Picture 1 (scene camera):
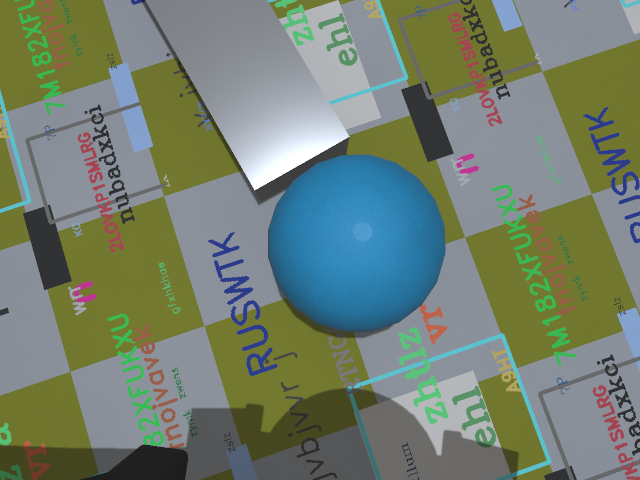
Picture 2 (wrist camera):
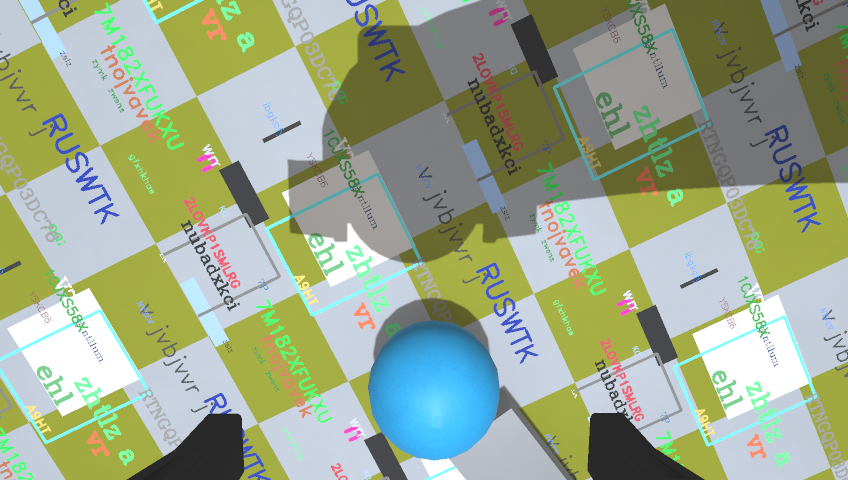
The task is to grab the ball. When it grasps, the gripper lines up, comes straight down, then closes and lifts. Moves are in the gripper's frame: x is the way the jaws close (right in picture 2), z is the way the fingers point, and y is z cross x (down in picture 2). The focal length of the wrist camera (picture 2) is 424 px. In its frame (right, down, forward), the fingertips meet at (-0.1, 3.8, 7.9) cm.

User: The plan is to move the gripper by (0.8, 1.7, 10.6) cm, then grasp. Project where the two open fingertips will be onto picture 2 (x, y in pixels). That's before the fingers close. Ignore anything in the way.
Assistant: (361, 335) and (507, 335)

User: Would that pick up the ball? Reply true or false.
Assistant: false

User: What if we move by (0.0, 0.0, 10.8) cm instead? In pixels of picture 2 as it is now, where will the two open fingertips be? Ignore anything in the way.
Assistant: (344, 296) and (490, 296)

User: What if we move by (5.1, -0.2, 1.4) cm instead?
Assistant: (505, 397) and (794, 397)
